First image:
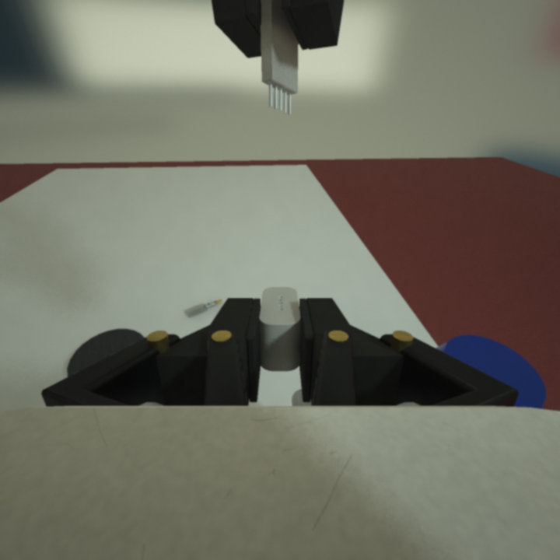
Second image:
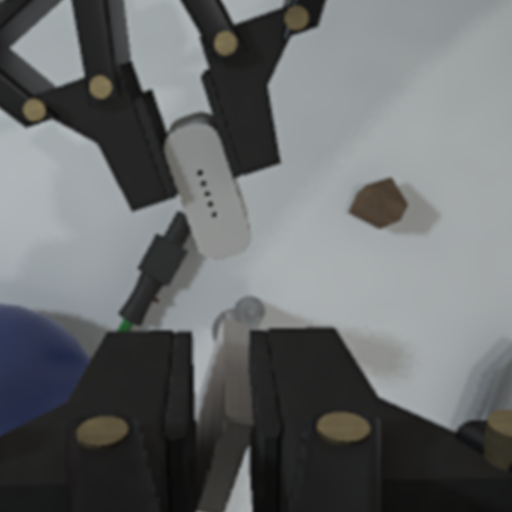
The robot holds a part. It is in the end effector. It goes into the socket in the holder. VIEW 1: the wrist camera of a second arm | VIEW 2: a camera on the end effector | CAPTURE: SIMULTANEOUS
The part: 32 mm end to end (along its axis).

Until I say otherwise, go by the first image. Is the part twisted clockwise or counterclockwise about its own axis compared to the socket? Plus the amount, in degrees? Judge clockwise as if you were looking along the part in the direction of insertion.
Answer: Clockwise, 34 degrees
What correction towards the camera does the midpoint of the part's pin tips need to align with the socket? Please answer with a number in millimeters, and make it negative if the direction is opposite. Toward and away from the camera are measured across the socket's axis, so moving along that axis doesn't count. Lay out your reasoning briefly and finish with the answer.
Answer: The first image: leading end at (280, 110), socket at (280, 302)
The second image: leading end at (220, 343), socket at (207, 194)
Let g be the gap along the axis, d the offset away from the first image's camera, and s the offset to the right in the first image
s ≈ 0.0 mm
In the first image it looks 57.4 mm out along the axis: 0.92 g + 0.39 d = 57.4
In the second image it looks 22.8 mm out along the axis: 0.26 g + 0.91 d + 0.33 s = 22.8
Solving: g = 58.9 mm, d = 8.2 mm
=> +8.2
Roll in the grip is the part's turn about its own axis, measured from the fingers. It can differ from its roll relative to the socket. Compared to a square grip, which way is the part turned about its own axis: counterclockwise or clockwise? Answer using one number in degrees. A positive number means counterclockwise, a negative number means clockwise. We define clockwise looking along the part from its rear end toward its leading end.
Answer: -17
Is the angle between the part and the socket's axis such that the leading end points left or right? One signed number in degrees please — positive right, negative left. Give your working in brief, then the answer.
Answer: Leading end at (280, 110)
20 mm back along its center line: (280, 28)
If it were straight, that would be at (280, 28)
The difference has a component of 0.2 px left
At about 3.61 px/mm, that's 0.2 / 3.61 = 0.1 mm
Its rear end leans asin(0.1 / 20) = 0° that way
=> 0
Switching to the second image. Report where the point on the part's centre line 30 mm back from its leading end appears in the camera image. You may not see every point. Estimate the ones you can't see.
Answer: (224, 460)
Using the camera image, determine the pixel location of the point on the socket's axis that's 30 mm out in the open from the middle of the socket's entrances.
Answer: (206, 236)
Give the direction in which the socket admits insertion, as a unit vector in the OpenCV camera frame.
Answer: [0.01, -0.38, 0.92]
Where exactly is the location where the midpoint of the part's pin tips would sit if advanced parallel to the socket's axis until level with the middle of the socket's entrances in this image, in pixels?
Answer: (218, 226)
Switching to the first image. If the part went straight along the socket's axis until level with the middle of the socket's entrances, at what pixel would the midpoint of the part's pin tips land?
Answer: (280, 294)
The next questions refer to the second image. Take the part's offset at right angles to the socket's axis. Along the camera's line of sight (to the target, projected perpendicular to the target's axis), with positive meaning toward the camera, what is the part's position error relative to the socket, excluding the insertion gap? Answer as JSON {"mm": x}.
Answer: {"mm": -7.6}
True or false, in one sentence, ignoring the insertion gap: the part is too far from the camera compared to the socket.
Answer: True, it is too far from the camera.
